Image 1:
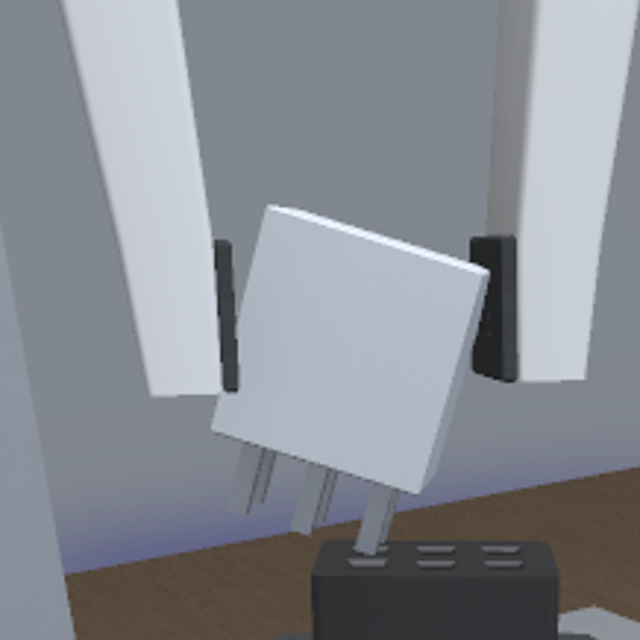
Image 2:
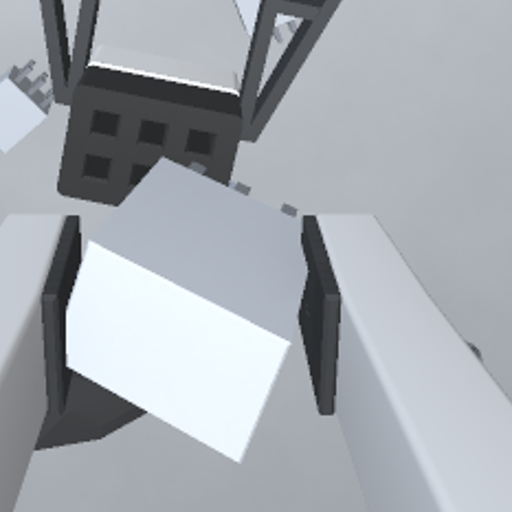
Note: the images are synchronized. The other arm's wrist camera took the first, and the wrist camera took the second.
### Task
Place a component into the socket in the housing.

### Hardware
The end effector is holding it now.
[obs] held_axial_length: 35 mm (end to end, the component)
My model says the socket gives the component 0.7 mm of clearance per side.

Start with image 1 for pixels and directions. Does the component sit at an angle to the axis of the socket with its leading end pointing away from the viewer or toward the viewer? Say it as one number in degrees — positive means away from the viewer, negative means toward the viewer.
1.4
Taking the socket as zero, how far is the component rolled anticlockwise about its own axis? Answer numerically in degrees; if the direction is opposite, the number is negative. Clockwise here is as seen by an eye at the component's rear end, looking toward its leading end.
-6.5
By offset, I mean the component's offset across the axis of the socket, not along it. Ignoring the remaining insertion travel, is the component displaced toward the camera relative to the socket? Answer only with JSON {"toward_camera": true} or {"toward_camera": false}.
{"toward_camera": false}
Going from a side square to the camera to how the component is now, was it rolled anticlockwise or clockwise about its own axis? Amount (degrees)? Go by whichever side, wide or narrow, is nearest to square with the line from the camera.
clockwise, 8.0°
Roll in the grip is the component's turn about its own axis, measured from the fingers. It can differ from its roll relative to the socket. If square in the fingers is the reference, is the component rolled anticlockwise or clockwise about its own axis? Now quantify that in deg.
clockwise, 18.6°
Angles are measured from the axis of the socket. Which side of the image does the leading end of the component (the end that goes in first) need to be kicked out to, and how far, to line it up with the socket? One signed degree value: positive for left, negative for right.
-16.0°
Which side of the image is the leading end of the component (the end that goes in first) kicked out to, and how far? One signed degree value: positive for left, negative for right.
16.0°
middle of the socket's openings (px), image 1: x=435, y=557
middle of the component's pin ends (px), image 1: x=308, y=525
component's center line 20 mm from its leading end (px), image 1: x=351, y=366
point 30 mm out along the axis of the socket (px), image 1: x=436, y=300
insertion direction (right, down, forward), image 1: [-0.01, 0.96, 0.28]
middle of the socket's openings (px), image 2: x=148, y=156
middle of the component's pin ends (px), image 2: x=234, y=211
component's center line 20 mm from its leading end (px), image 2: x=200, y=279
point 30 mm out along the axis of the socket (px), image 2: x=126, y=269
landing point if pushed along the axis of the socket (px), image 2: x=233, y=202
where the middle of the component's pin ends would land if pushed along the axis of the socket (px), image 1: x=308, y=547
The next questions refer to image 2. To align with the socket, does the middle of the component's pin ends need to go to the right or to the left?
left
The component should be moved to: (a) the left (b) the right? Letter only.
a
